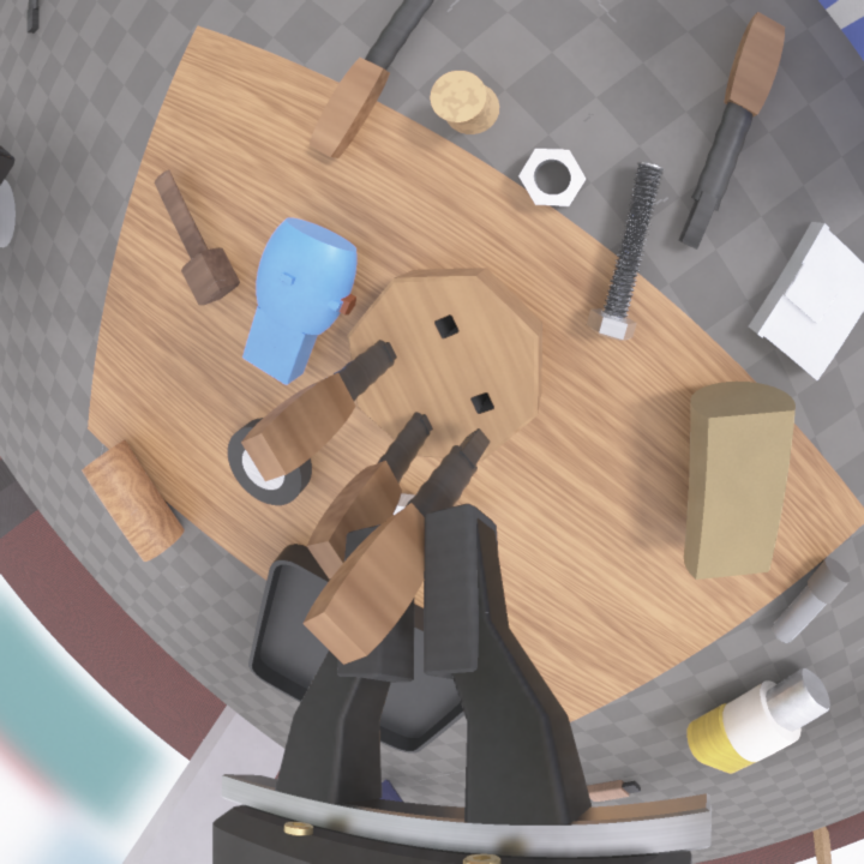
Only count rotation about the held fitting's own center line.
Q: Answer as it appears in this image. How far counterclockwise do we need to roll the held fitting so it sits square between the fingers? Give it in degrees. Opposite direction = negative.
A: -18
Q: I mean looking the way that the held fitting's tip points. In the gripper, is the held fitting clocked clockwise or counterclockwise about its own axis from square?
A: counterclockwise
